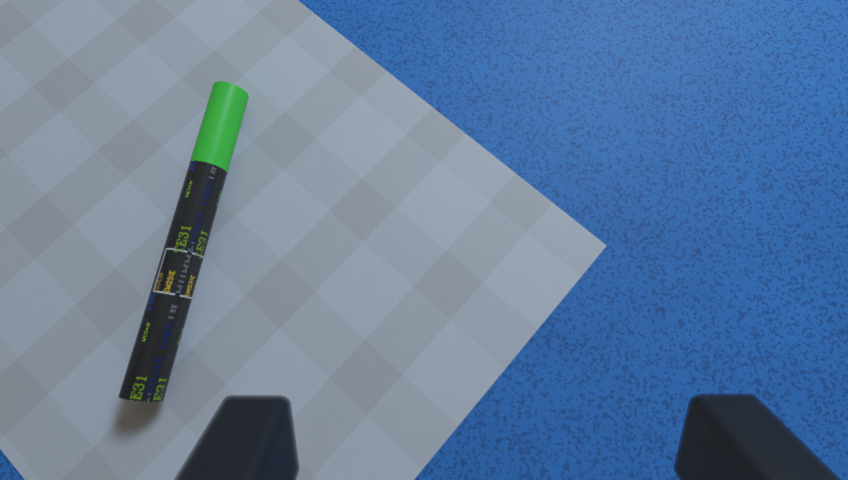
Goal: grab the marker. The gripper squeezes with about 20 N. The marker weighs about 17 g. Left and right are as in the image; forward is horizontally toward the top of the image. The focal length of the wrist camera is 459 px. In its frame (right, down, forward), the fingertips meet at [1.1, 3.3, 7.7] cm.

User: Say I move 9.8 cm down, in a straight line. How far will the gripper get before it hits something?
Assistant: All the way

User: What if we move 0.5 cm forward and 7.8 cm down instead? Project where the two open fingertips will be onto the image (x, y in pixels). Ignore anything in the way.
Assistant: [360, 384] and [554, 383]

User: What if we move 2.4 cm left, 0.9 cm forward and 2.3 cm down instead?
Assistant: [219, 376] and [509, 375]

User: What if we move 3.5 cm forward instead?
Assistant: [308, 235] and [653, 233]

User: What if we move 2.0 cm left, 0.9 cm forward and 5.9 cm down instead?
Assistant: [284, 371] and [502, 370]

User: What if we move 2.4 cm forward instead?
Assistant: [304, 295] and [661, 293]
